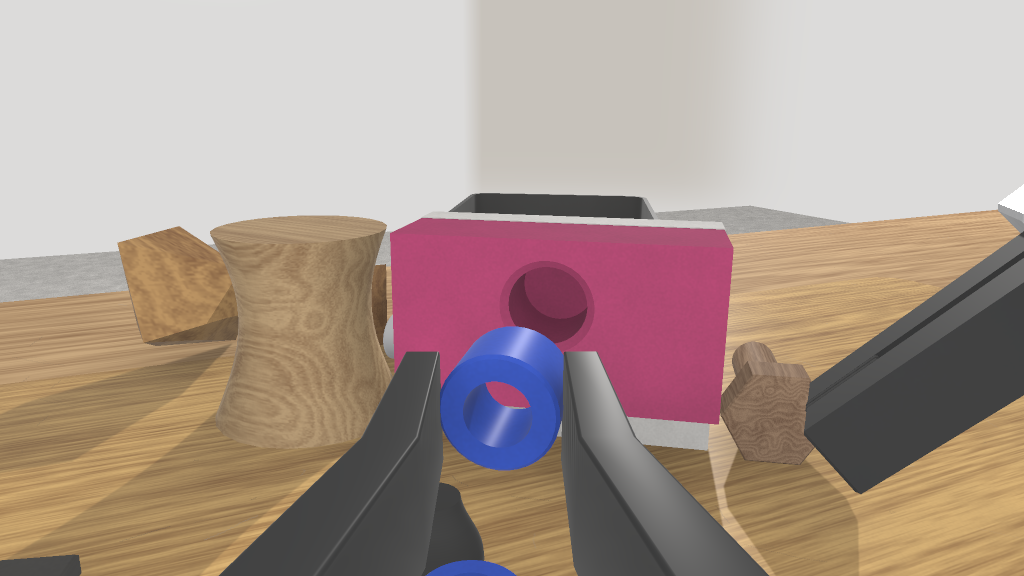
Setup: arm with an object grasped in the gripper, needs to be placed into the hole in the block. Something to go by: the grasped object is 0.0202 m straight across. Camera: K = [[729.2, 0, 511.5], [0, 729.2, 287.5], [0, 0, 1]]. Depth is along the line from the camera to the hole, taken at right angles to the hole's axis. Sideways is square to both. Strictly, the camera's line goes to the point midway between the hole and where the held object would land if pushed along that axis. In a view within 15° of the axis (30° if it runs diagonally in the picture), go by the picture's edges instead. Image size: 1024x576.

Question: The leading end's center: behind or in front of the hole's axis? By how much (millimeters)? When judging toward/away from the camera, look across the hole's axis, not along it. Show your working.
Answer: Leading end at [515, 379], hole at [546, 307]
Gap along the axis ≈ 56.2 mm
Pushed straight in, it lands at [557, 299]
Its miss has a component of 12.5 px toward the viewer
Scale that way ≈ 3.75 px/mm
Offset = 12.5 / 3.75 = 3.3 mm
Answer: In front, 3.3 mm
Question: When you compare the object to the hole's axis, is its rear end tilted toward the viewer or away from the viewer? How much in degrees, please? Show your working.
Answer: Leading end at [515, 379]
10 mm back along its center line: [504, 401]
If it were straight, that would be at [504, 401]
The difference has a component of 0.1 px away from the viewer
At about 5.43 px/mm, that's 0.1 / 5.43 = 0.0 mm
Its rear end leans asin(0.0 / 10) = 0° that way
Answer: 0 degrees
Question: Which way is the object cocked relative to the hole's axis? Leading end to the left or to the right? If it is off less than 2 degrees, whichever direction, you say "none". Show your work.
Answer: Leading end at [515, 379]
10 mm back along its center line: [504, 401]
If it were straight, that would be at [504, 401]
The difference has a component of 0.1 px to the right
At about 5.99 px/mm, that's 0.1 / 5.99 = 0.0 mm
Its rear end leans asin(0.0 / 10) = 0° that way
Answer: none
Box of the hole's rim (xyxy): [507, 268, 586, 346]
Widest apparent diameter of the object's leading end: 112 px
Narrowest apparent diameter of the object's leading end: 102 px
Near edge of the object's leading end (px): [540, 333]
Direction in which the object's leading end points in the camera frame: [0.19, -0.24, 0.95]
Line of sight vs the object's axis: 24 degrees
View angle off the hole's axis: 18 degrees
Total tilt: 0 degrees
